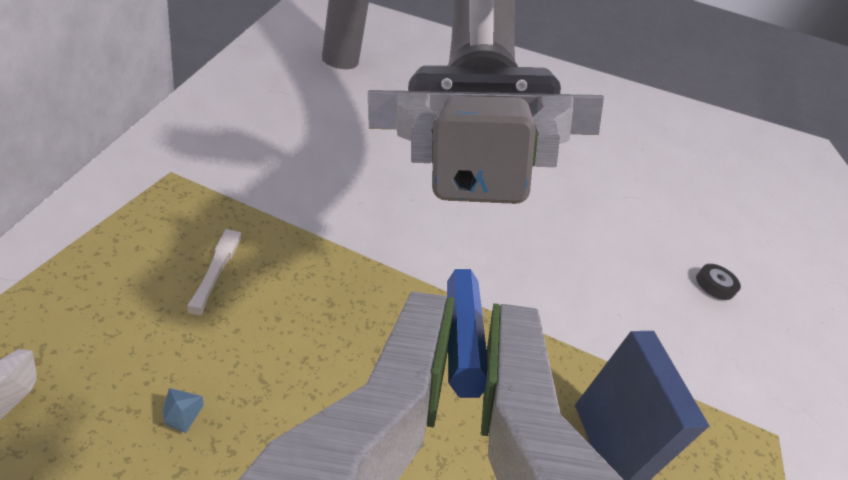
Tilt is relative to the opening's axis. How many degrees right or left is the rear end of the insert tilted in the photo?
4.7° right.
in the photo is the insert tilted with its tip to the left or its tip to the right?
left
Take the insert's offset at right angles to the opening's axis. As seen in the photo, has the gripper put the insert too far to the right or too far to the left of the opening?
It has put it too far to the right.
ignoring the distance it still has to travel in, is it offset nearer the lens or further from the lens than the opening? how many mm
further from the lens, 2.8 mm
